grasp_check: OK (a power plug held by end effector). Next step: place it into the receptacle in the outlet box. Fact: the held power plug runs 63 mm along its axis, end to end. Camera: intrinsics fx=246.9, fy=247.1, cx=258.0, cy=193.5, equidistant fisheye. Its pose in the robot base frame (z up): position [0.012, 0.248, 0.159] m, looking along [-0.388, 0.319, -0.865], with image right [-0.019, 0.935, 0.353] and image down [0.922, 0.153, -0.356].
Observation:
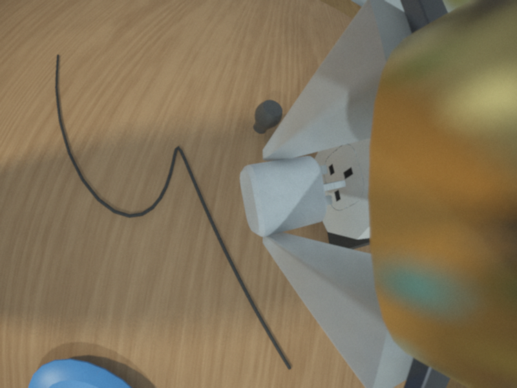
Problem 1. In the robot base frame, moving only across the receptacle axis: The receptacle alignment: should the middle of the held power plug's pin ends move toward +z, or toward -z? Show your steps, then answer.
Move toward the bottom of the picture ≈ -4.9 mm, along [0.89, 0.12, -0.44]
Move further from the camera ≈ 9.9 mm, along [-0.44, -0.06, -0.90]
z: -4.9 × -0.44 + 9.9 × -0.9 = -6.8 mm
Answer: -z

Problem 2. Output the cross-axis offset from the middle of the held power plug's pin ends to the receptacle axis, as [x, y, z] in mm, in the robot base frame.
[-8.8, -1.2, -6.7]

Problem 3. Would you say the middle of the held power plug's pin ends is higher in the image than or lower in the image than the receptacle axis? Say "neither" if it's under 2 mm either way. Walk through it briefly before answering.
Leading end at (335, 183), receptacle at (341, 177)
Gap along the axis ≈ 13.6 mm
Pushed straight in, it lands at (350, 184)
Its miss has a component of 6.7 px toward the bottom of the picture
Scale that way ≈ 1.36 px/mm
Offset = 6.7 / 1.36 = 4.9 mm
Answer: Lower

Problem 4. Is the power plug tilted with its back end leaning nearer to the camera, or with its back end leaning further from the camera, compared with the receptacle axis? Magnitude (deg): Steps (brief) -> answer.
If it were straight, the power plug would be seen about 51° from end-on
It's seen about 56° from end-on
Its back end leans 56 - 51 = 5° further from the camera, so its leading end points nearer to the camera
Answer: Further, 5 degrees

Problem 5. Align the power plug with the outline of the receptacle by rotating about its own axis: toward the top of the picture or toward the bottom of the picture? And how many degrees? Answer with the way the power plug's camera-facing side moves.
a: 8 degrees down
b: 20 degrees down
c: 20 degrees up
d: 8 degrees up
c

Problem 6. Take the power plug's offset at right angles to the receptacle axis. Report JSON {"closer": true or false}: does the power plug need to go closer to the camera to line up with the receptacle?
{"closer": false}

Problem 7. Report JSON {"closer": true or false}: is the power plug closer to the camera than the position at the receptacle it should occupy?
{"closer": true}

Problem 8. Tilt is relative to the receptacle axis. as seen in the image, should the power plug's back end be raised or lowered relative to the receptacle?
it should be raised.

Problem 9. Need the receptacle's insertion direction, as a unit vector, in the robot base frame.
[-0.13, 0.99, 0.00]

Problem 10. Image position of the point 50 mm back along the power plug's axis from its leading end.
(268, 197)

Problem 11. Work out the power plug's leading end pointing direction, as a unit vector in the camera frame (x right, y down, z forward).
[0.94, -0.18, 0.28]

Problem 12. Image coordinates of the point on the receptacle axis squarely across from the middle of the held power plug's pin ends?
(327, 176)
